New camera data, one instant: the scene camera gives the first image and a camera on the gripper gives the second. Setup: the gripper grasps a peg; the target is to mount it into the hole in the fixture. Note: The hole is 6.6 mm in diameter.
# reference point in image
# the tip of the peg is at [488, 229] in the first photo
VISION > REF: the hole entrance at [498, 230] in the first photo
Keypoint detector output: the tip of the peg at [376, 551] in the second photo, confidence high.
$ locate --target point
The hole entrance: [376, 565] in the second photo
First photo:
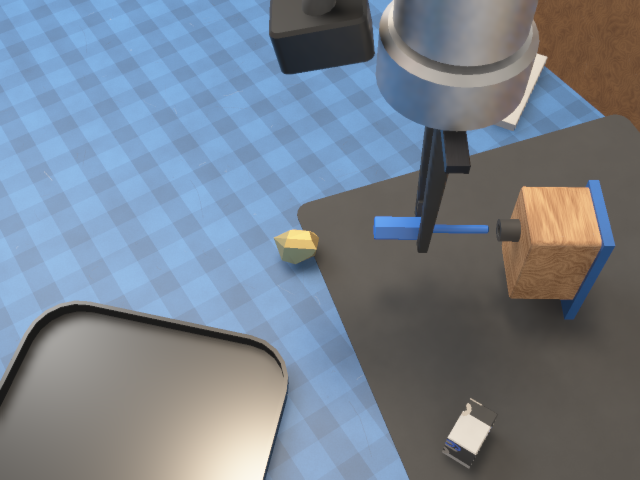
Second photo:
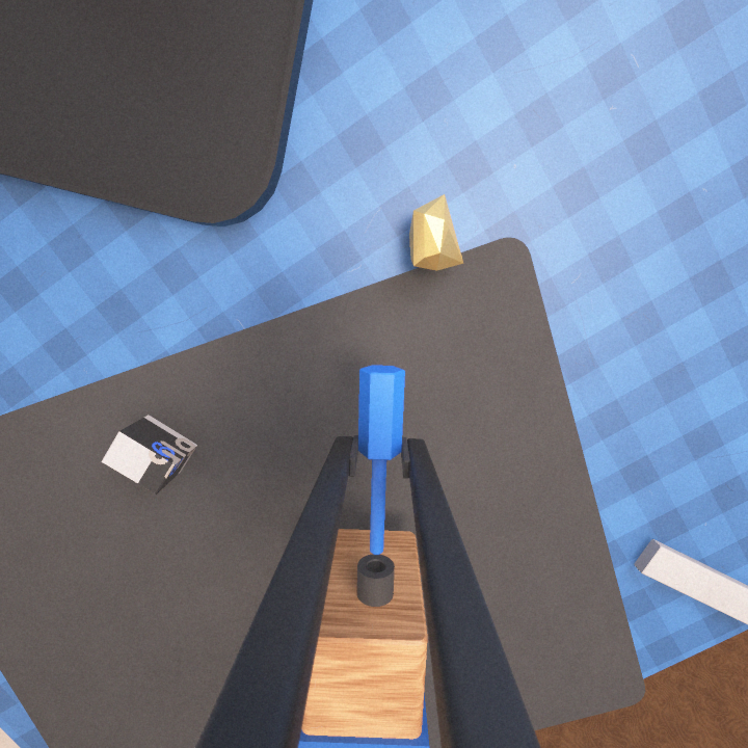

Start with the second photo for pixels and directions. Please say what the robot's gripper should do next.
It's lined up and straight, so slide it straight in.
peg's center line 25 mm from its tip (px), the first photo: [445, 228]
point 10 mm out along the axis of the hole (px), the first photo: [481, 229]
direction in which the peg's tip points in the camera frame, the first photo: [1.00, 0.01, -0.01]
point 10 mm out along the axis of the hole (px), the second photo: [376, 540]
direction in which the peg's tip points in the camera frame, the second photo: [-0.03, 0.98, 0.20]
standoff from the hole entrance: 6.0 mm
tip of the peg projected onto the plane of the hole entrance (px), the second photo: [376, 566]
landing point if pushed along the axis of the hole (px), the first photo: [498, 229]
